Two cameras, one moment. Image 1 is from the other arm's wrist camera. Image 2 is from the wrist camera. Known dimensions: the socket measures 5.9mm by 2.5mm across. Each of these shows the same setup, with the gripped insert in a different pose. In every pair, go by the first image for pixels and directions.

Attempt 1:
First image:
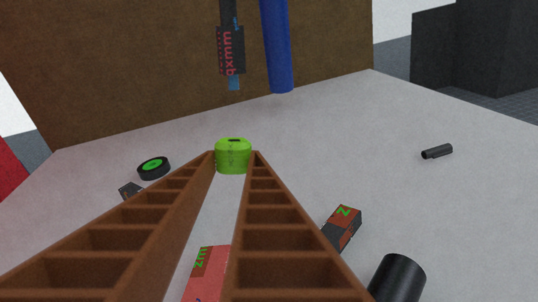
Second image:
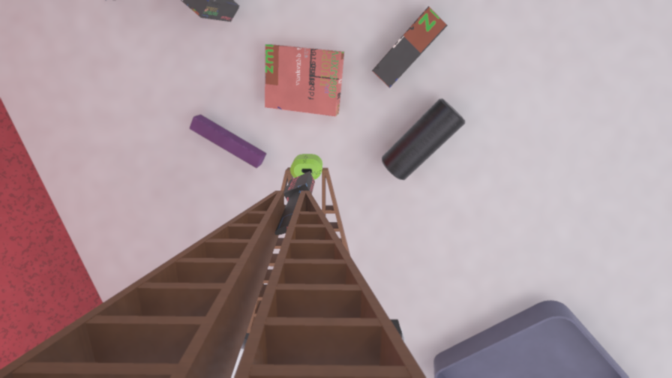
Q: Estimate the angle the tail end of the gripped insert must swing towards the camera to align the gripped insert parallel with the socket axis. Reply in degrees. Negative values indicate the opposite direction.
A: -1
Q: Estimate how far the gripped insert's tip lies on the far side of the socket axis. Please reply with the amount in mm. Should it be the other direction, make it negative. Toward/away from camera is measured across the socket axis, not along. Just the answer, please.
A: 3.6

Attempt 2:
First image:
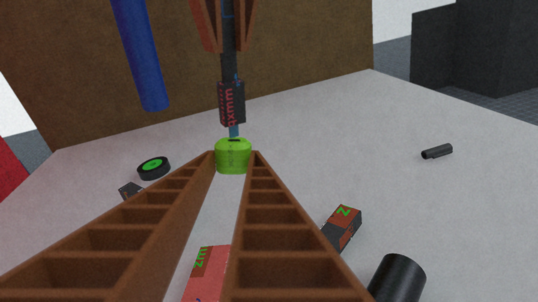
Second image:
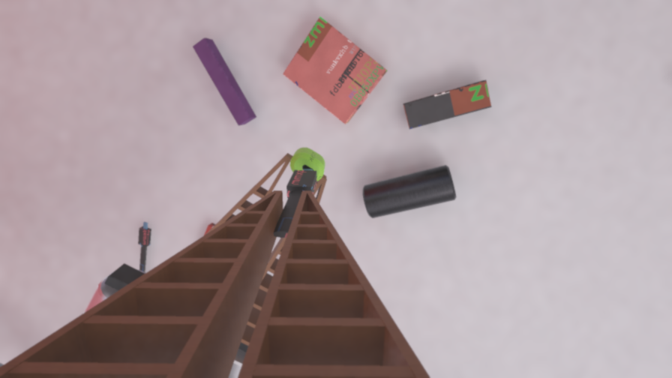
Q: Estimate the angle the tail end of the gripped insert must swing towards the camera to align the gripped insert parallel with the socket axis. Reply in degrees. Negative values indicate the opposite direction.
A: -6
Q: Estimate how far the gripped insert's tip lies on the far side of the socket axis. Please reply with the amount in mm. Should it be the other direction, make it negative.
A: -0.1

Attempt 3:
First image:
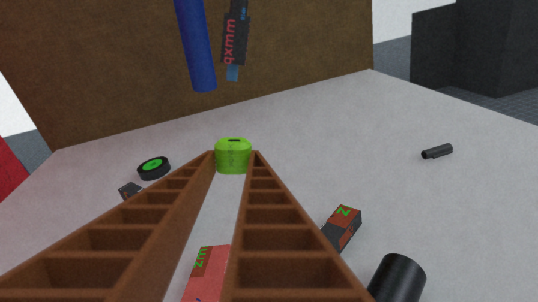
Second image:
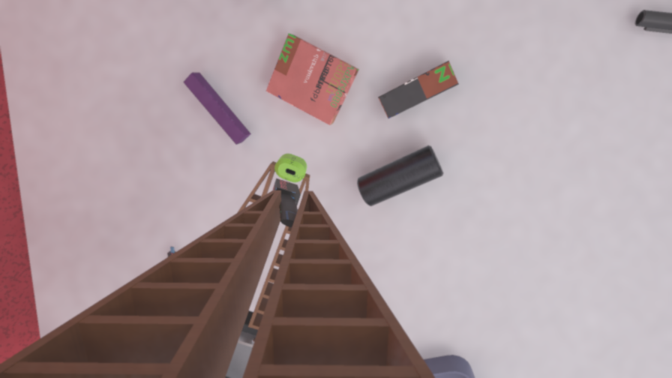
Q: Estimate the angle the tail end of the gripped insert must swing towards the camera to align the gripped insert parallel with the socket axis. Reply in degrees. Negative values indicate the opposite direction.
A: 7
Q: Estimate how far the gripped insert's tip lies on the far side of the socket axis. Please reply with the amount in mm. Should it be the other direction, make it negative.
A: 1.7

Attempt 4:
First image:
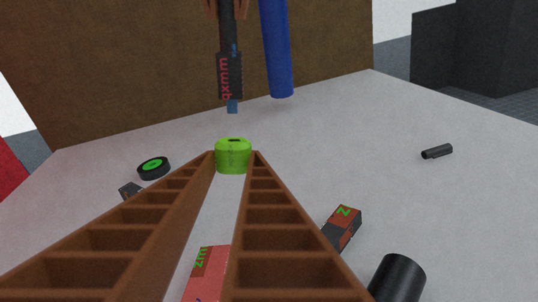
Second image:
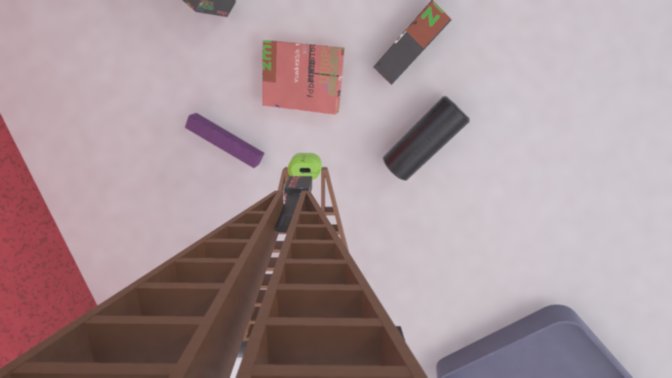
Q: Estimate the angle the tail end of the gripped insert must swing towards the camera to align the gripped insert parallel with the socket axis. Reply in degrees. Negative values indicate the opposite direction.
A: 0
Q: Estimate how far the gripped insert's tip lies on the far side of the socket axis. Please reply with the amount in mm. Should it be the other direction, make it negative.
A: 0.0
